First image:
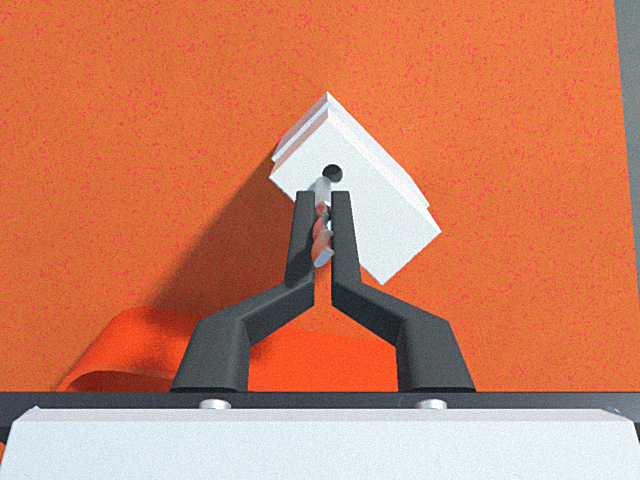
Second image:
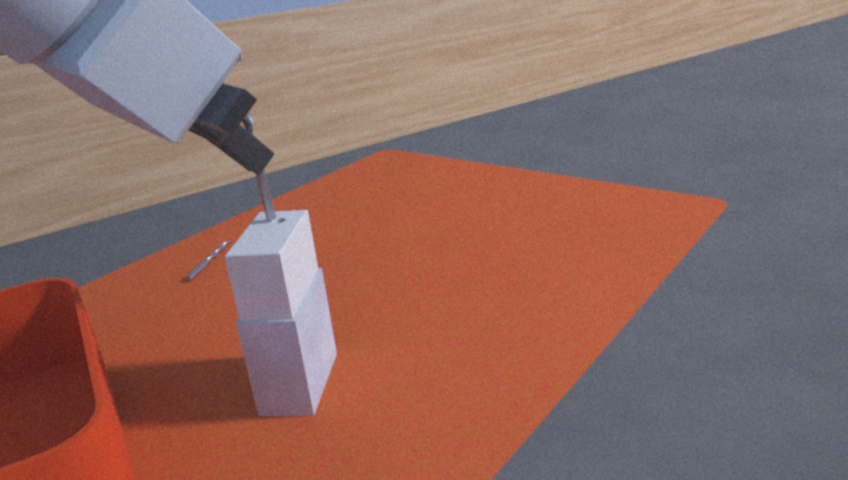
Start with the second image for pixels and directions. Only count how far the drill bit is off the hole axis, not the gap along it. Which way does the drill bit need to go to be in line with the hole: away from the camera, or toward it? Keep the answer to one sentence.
It needs to go toward the camera.
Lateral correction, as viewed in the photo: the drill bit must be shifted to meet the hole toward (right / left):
Right
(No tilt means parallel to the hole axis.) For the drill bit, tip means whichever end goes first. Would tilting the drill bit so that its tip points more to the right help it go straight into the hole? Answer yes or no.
no
